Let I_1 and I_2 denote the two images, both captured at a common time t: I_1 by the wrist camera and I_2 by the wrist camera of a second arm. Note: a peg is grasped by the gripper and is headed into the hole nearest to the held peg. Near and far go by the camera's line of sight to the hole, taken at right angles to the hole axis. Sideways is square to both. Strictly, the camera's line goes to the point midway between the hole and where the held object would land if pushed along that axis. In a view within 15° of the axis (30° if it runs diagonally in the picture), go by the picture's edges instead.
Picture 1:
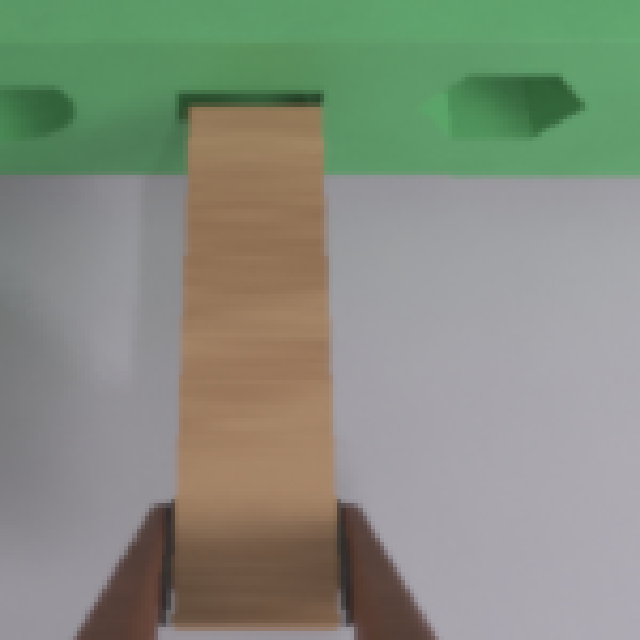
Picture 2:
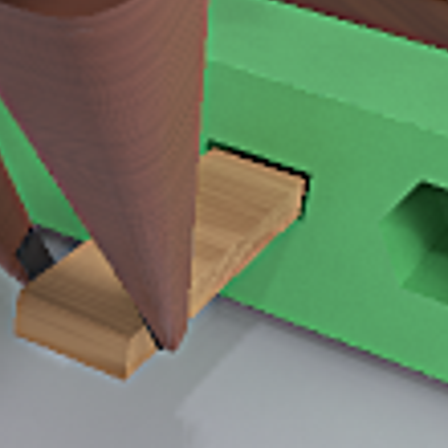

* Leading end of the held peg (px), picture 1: (255, 117)
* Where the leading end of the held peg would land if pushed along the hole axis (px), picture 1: (256, 104)
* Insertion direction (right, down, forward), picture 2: [0.40, -0.18, 0.90]
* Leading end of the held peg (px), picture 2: (255, 181)
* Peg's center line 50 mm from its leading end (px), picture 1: (255, 437)
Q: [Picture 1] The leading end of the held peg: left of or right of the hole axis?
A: Right
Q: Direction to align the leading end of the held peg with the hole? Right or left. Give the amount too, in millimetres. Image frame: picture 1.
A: Left, 1.2 mm
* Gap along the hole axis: 2.3 mm
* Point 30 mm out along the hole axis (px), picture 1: (248, 284)
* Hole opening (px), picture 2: (254, 179)
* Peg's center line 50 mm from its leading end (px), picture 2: (140, 278)
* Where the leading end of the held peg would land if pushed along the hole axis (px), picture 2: (260, 177)
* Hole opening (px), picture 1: (249, 107)
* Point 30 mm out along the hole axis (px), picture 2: (190, 233)
